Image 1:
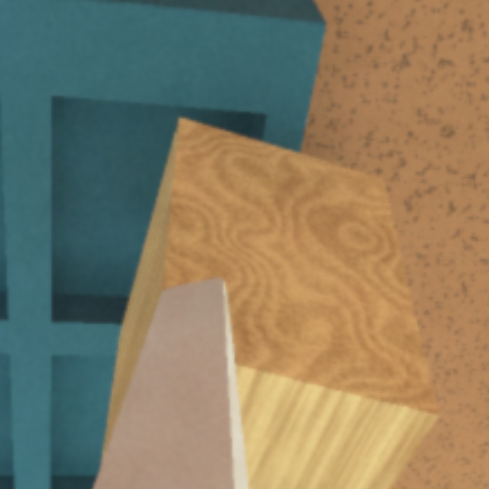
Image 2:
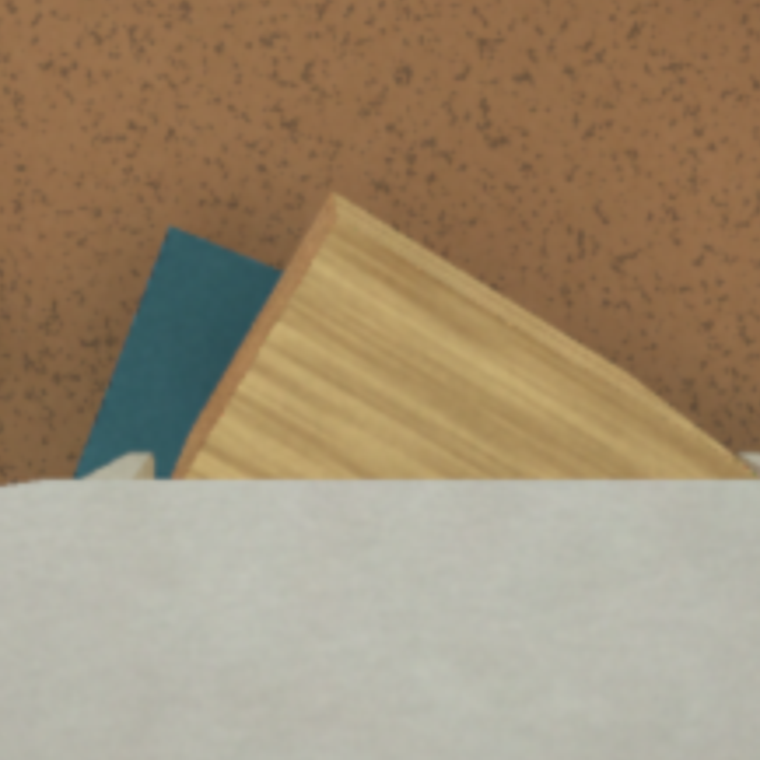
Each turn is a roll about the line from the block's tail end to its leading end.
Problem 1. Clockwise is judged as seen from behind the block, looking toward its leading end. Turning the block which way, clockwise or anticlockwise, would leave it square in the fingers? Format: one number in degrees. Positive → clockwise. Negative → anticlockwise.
-31.0

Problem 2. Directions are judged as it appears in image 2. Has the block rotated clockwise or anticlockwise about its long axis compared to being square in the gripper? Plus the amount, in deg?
31.0° clockwise

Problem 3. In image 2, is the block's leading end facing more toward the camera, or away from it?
away

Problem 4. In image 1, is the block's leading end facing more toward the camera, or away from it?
away
